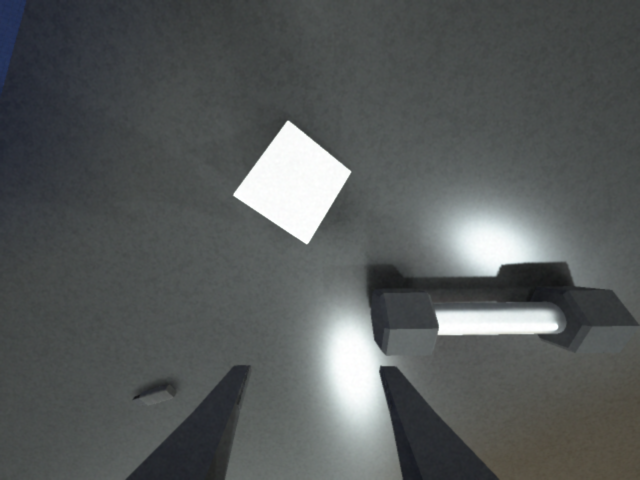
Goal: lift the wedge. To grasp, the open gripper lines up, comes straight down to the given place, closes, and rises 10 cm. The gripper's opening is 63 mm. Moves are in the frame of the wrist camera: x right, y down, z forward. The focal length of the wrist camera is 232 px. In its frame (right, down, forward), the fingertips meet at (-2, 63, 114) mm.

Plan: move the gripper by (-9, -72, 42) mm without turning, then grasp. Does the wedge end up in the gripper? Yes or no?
No
